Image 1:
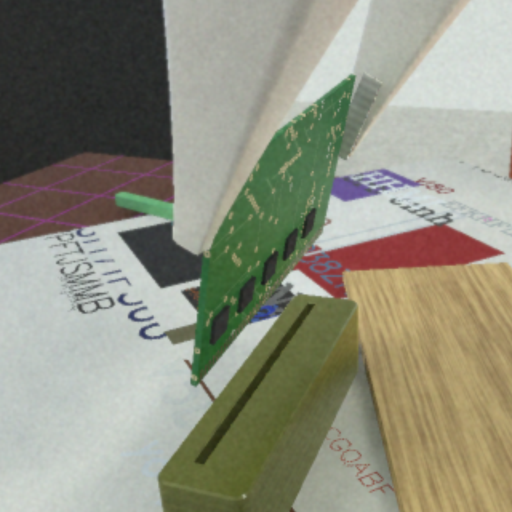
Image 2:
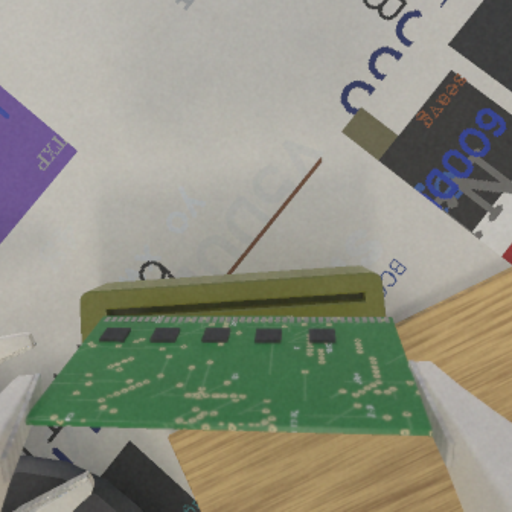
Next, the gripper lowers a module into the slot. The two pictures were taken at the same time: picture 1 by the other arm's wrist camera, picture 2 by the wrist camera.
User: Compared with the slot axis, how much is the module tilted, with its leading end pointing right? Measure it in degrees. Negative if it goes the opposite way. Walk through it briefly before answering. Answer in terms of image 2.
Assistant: Leading end at (243,318)
50 mm back along its center line: (220,420)
If it were straight, that would be at (235,360)
The difference has a component of 16.1 px left
At about 4.83 px/mm, that's 16.1 / 4.83 = 3.3 mm
Its rear end leans asin(3.3 / 50) = 4° that way, so its leading end points right
Final answer: 4
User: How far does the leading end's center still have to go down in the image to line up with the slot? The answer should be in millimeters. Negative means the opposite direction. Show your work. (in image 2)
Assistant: Leading end at (243,318), slot at (234,305)
Gap along the axis ≈ 21.6 mm
Pushed straight in, it lands at (245,307)
Its miss has a component of 1.7 px down in the image
Scale that way ≈ 3.15 px/mm
Offset = 1.7 / 3.15 = 0.5 mm
Final answer: -0.5
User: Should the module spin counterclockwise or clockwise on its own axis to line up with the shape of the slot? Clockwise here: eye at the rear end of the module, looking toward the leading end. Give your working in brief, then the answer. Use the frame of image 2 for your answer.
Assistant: Across its leading end, its midline runs from (109,318) to (384,319)
Matched to the slot, that would run from (110,324) to (384,313)
So it's rolled about 2° clockwise
Final answer: counterclockwise
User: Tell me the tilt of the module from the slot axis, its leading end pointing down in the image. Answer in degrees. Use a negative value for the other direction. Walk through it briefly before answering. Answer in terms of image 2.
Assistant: Leading end at (243,318)
50 mm back along its center line: (220,420)
If it were straight, that would be at (235,360)
The difference has a component of 62.2 px down in the image
At about 5.02 px/mm, that's 62.2 / 5.02 = 12.4 mm
Its rear end leans asin(12.4 / 50) = 14° that way, so its leading end points up in the image
Final answer: -14
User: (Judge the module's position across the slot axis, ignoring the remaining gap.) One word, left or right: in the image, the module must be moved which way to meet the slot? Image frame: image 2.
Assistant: left
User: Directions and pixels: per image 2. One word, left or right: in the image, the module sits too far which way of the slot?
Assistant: right
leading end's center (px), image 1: (267,296)
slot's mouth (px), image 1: (264,368)
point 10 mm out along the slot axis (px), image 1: (262,338)
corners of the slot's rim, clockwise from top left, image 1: (306,303), (314,304), (205,460), (195,458)
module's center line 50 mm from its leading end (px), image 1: (296,127)
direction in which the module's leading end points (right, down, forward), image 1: [-0.15, 0.80, 0.57]
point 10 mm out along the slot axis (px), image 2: (232,310)
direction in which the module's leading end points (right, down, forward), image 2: [0.13, -0.14, 0.98]
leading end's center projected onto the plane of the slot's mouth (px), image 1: (271,362)
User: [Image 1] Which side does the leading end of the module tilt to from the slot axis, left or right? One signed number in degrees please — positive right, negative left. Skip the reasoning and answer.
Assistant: -11
